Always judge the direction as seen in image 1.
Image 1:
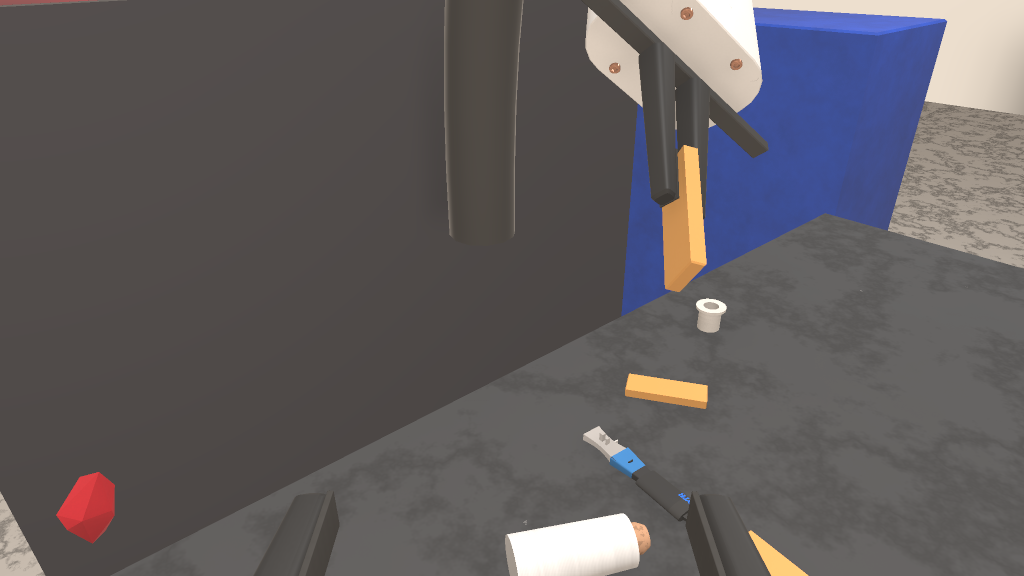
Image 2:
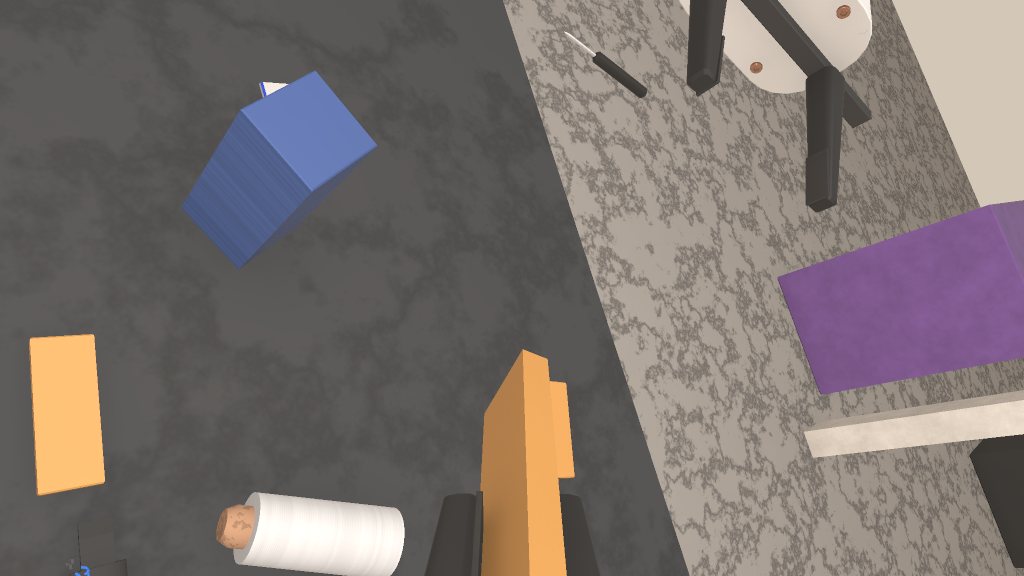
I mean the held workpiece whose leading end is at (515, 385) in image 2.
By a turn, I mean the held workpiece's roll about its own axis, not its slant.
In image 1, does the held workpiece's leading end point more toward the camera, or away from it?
toward
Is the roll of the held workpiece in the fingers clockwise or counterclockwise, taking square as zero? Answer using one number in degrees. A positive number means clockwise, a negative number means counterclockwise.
-26
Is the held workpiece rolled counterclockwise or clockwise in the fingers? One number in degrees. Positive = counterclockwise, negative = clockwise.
26
